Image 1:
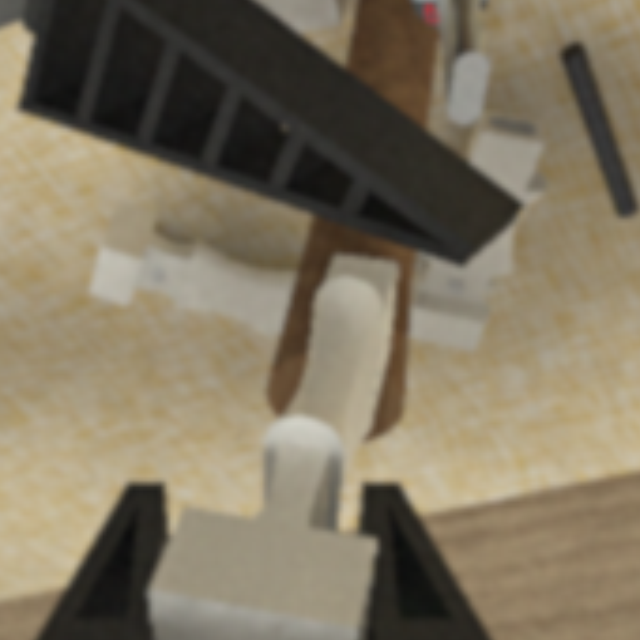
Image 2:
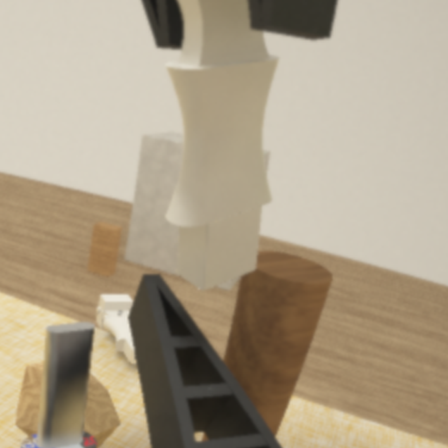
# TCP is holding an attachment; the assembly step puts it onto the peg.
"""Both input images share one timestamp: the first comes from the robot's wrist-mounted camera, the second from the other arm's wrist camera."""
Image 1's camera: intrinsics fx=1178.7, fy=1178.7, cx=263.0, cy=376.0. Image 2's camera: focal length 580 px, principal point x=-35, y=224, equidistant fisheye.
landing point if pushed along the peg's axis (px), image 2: x=208, y=330
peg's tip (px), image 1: x=468, y=89

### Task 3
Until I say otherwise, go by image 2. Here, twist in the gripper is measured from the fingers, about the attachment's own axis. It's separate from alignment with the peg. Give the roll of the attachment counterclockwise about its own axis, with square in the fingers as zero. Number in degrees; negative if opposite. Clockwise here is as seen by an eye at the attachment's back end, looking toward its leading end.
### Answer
-1

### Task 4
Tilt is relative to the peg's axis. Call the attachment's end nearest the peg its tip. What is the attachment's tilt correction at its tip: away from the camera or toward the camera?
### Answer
The tip needs 16° toward the camera.

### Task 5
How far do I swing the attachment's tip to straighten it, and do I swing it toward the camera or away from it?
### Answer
16°, toward the camera

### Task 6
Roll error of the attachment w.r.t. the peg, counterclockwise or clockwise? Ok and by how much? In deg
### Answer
counterclockwise, 1 degree
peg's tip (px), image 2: x=70, y=327
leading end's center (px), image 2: x=216, y=272
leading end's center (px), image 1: x=362, y=304
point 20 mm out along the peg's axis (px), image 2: x=77, y=233
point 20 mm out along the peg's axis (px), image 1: x=481, y=186
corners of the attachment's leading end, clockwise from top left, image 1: x=334, y=253, x=398, y=261, x=388, y=353, x=328, y=345
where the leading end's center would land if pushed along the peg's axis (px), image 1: x=360, y=243
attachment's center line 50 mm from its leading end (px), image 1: x=290, y=544
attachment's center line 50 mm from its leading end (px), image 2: x=225, y=29
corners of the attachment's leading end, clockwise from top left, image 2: x=175, y=273, x=228, y=254, x=256, y=270, x=202, y=292
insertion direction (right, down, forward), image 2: [-0.03, 0.99, 0.16]

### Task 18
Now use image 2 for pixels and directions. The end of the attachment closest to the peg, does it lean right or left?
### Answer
It leans right.

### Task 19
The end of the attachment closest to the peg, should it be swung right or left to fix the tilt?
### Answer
It should be swung left.
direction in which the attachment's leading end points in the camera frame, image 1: [0.22, -0.58, 0.79]

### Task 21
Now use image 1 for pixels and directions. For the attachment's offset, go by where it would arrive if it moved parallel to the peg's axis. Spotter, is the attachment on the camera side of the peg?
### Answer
No

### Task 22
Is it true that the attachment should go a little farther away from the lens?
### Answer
No
